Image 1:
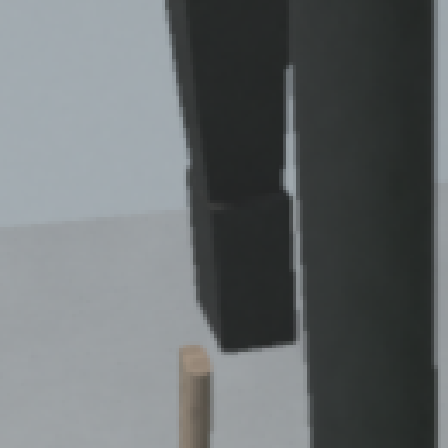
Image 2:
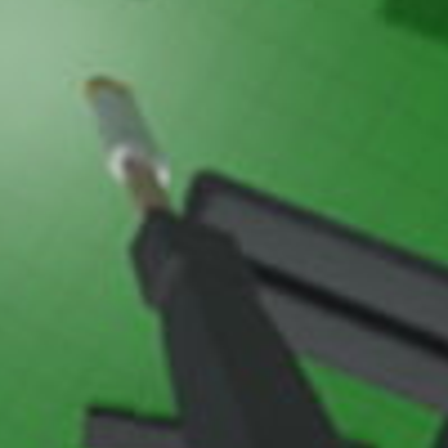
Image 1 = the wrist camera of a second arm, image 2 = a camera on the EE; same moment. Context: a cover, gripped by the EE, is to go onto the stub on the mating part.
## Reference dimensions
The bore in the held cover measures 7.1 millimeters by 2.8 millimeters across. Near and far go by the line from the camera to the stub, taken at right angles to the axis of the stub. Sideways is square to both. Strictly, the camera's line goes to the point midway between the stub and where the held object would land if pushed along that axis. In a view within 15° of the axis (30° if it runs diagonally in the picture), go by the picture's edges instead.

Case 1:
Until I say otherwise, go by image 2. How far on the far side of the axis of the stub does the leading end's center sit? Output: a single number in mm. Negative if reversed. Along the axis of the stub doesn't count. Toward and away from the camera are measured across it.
-5.8
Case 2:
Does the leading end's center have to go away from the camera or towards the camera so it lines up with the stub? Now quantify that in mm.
Away, 5.8 mm
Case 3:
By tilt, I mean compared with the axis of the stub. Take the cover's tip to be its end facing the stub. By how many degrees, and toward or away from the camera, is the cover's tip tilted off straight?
9 degrees, toward the camera.
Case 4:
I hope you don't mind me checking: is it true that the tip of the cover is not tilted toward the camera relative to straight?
No
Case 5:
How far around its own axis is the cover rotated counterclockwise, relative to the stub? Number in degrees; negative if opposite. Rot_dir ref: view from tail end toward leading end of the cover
4
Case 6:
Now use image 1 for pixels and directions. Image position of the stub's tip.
[195, 358]
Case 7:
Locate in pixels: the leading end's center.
[245, 321]
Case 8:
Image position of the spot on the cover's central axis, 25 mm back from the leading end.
[227, 53]
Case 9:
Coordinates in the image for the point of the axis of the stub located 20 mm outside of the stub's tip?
[200, 137]
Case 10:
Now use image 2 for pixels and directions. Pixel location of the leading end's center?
[180, 242]
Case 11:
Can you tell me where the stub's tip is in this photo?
[185, 285]
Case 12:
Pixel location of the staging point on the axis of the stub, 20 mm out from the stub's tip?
[210, 346]
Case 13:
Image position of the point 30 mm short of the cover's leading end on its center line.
[235, 378]
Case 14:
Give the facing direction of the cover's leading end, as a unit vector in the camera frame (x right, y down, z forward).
[-0.02, -0.30, 0.95]
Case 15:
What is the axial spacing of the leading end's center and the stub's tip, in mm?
2.1 mm
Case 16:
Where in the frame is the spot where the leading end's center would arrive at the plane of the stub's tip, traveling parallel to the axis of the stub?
[178, 237]
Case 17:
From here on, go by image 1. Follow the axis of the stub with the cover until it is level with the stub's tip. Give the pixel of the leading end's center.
[244, 343]
